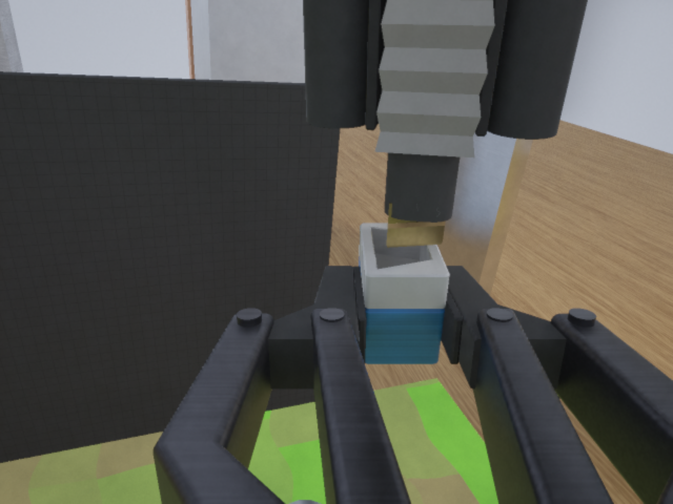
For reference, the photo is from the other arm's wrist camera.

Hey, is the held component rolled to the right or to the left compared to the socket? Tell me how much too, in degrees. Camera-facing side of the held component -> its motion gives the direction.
Left, 10°
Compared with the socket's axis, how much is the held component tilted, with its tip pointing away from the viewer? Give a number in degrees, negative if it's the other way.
-1
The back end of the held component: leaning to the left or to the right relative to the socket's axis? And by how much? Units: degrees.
Right, 1°
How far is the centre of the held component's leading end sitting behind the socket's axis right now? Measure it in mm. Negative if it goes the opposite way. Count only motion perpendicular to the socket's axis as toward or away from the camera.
+2.7
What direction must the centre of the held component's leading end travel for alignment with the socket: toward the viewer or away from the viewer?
Toward
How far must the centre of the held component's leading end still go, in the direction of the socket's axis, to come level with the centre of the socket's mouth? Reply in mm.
2.7 mm
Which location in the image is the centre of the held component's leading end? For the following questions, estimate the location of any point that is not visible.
(415, 231)
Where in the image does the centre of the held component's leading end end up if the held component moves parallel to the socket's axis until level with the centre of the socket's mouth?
(414, 241)
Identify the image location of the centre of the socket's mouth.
(400, 245)
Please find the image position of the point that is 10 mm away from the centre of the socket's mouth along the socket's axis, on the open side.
(403, 204)
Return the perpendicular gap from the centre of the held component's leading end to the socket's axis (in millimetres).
4.2 mm
